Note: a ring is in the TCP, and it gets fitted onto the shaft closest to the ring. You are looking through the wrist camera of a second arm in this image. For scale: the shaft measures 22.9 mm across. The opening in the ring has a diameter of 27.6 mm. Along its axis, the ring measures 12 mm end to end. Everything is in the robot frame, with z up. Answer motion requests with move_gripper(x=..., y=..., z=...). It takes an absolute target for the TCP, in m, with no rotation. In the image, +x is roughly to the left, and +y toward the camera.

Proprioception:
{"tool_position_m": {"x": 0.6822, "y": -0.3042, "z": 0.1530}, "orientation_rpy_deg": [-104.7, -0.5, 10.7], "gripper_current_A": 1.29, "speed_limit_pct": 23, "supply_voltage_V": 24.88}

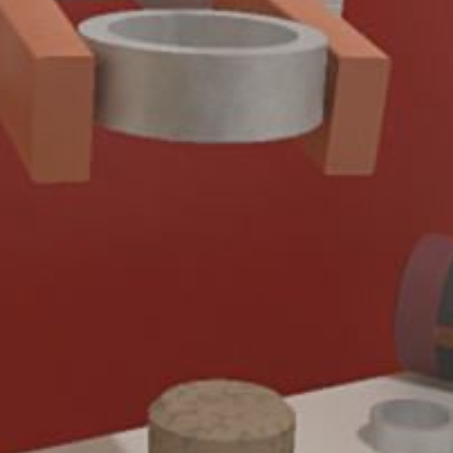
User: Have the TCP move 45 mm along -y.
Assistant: move_gripper(x=0.6822, y=-0.3492, z=0.1530)
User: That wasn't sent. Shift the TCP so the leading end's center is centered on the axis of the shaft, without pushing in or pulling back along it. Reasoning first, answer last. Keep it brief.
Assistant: Now at {"x": 0.6822, "y": -0.3042, "z": 0.1530}
Move by {"x": -0.0034, "y": 0.0049, "z": 0.0000}
x: 0.6822 - 0.0034 = 0.6788
y: -0.3042 + 0.0049 = -0.2993
z: 0.1530 + 0.0000 = 0.1530
Final answer: move_gripper(x=0.6788, y=-0.2993, z=0.1530)
